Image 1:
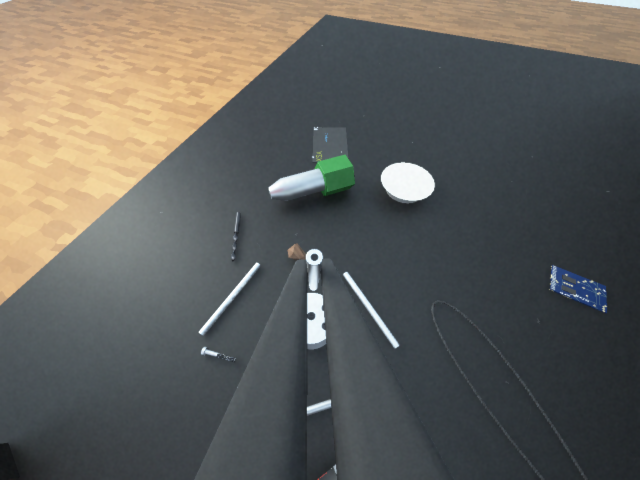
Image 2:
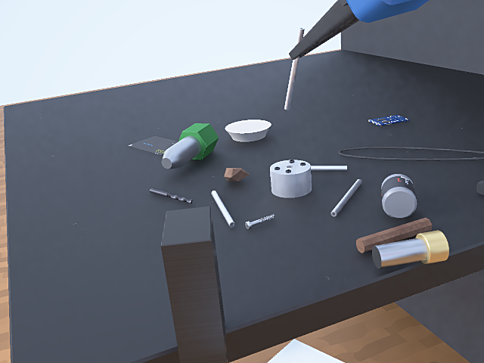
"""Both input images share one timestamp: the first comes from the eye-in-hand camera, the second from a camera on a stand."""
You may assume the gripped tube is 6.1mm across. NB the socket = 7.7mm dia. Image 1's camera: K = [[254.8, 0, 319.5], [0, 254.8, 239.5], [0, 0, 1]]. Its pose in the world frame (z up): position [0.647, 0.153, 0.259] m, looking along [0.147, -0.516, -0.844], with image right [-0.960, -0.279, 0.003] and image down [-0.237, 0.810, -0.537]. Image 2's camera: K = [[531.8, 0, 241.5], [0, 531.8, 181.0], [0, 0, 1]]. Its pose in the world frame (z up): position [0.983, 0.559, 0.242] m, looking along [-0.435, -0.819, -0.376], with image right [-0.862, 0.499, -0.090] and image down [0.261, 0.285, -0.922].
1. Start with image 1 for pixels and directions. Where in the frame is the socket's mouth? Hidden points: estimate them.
(311, 315)
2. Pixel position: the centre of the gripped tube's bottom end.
(313, 286)
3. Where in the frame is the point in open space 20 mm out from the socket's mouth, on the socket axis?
(310, 309)
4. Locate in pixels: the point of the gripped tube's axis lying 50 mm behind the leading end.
(314, 274)
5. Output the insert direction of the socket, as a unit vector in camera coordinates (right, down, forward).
[0.00, 0.54, 0.84]
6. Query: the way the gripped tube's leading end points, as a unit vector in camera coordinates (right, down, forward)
[-0.03, 0.29, 0.96]
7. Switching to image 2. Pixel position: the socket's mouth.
(289, 166)
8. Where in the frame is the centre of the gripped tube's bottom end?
(287, 108)
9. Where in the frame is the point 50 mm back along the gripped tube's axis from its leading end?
(295, 64)
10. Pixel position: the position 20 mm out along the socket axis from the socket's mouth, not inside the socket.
(288, 149)
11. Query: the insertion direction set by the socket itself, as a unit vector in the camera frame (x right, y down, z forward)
[0.09, 0.92, 0.38]
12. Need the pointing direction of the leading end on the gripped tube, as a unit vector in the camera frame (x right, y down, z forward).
[-0.12, 0.84, 0.52]
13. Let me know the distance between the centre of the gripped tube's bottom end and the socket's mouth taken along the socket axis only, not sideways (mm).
66.0 mm
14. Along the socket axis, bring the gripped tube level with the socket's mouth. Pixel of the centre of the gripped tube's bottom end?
(290, 165)
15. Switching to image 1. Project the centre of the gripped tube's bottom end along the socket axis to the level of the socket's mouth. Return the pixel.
(314, 313)
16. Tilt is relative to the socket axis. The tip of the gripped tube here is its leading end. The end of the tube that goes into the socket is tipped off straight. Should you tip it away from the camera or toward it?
toward
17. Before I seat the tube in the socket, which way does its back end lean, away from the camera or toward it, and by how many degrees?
Toward the camera, by 15.6 degrees.
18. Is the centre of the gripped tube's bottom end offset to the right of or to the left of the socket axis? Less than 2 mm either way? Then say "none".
Right
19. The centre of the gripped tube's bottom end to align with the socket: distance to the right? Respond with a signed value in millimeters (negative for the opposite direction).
-3.4
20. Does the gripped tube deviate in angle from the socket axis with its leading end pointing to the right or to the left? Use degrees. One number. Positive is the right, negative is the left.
-0.1
